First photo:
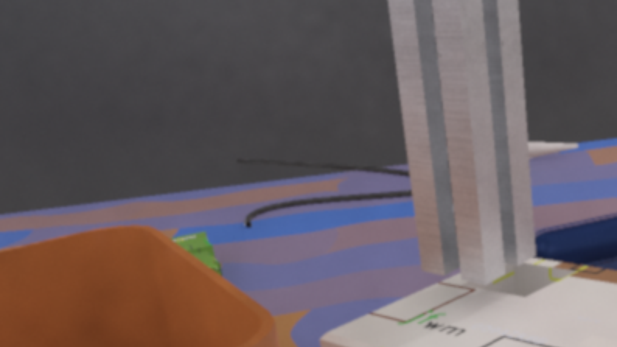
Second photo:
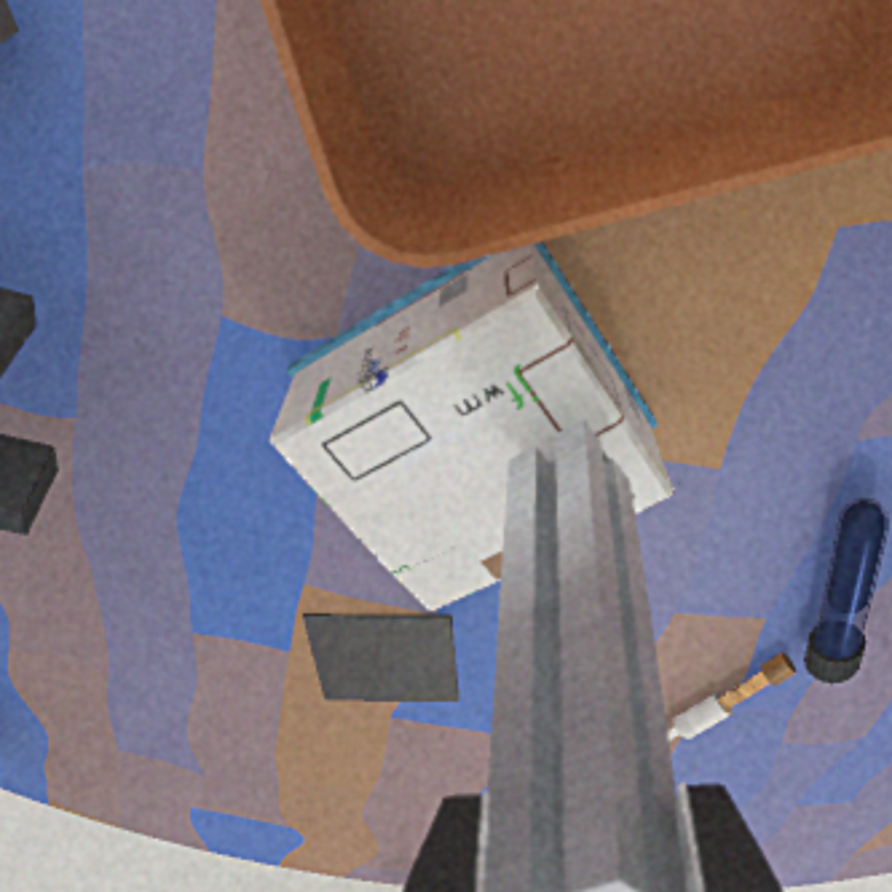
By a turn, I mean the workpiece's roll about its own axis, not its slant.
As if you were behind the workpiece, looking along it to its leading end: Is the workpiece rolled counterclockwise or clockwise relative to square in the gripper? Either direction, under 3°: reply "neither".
Counterclockwise
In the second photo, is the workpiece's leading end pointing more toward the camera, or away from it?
Away
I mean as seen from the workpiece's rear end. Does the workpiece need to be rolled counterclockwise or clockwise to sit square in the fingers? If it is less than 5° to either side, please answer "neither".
Clockwise
